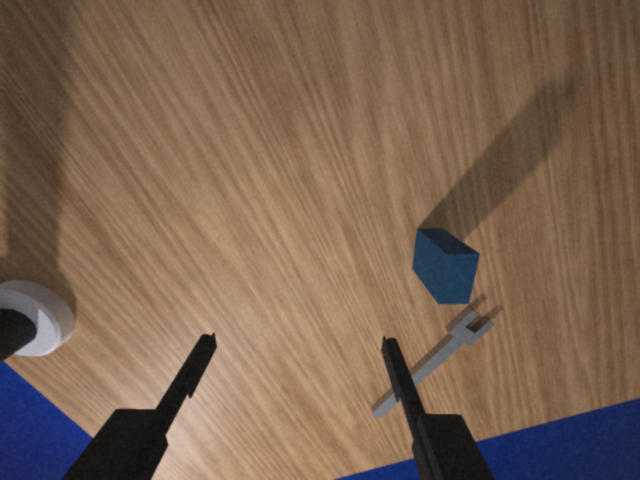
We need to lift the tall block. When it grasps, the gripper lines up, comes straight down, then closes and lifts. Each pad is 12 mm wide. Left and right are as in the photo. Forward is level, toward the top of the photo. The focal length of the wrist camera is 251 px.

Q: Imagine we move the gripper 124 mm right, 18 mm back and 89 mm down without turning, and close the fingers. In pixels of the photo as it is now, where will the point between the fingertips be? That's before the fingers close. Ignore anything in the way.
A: [431, 290]

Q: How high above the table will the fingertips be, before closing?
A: 25 mm

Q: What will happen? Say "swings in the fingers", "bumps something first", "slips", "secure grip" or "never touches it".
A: never touches it

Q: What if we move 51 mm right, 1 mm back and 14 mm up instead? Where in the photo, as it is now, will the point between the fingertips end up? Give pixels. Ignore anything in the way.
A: [385, 359]

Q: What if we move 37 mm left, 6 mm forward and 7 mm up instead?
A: [236, 340]

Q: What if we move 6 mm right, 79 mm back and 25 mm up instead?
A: [308, 465]

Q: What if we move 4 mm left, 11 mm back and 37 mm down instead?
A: [298, 317]

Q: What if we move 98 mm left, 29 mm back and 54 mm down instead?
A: [193, 323]

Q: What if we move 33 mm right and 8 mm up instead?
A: [353, 350]

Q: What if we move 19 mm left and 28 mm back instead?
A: [272, 374]

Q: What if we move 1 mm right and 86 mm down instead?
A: [307, 275]
